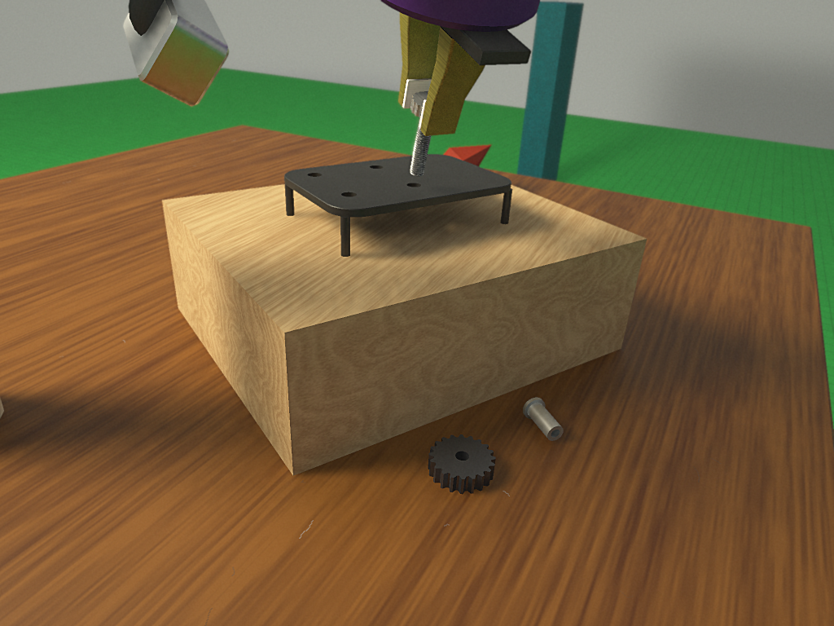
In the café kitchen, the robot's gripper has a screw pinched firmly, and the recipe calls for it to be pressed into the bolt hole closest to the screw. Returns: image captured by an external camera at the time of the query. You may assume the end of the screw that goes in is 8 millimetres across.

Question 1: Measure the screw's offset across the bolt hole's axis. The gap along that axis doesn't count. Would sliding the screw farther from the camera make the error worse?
No

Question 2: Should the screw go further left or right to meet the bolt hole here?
left

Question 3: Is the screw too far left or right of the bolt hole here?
right

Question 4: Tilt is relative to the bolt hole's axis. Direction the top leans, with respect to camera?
Toward the camera.

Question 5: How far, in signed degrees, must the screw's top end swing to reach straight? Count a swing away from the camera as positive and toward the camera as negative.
+17°

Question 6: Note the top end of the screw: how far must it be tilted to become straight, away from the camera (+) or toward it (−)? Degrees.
17°

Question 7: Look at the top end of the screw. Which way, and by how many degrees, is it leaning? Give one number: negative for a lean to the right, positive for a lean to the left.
-7°
